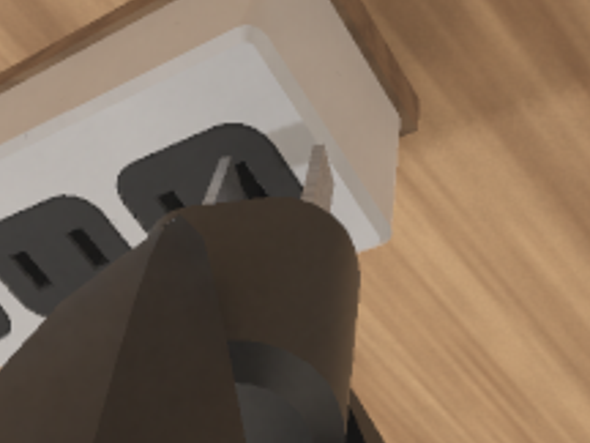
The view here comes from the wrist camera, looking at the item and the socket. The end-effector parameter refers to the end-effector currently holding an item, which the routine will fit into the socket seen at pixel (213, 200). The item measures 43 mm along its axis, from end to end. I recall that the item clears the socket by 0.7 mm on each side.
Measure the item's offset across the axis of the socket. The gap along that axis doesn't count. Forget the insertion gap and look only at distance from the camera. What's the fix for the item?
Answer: Move it away from the camera.
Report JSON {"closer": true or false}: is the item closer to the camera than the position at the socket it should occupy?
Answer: {"closer": true}
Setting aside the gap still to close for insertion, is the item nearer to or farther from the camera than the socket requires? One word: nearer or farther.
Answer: nearer
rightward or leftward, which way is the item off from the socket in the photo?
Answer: rightward
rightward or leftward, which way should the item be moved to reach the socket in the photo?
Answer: leftward
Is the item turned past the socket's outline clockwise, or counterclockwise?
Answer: clockwise
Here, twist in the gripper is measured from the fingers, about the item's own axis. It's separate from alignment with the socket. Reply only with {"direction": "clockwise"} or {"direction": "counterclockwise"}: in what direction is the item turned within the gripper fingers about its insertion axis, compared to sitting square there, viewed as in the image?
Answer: {"direction": "clockwise"}
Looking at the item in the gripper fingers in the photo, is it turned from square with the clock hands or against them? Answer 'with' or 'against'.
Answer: with
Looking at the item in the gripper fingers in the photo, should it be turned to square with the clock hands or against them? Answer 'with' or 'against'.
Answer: against
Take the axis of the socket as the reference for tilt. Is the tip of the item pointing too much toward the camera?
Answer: No
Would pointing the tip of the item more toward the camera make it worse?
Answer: No
